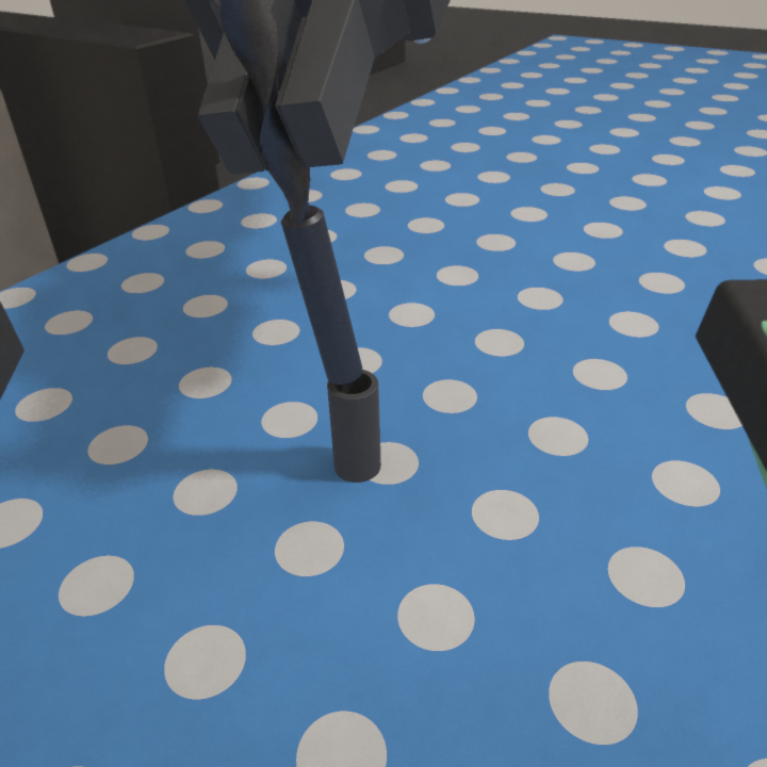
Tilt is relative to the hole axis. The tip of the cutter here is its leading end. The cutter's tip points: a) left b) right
b
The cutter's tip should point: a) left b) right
a
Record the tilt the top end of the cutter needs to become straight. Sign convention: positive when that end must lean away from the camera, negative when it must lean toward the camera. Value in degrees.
2.3°
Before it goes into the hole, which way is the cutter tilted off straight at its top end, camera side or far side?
Camera side
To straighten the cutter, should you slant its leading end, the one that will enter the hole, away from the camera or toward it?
toward
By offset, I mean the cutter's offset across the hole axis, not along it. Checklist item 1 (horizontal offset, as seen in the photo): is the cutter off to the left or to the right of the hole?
Left
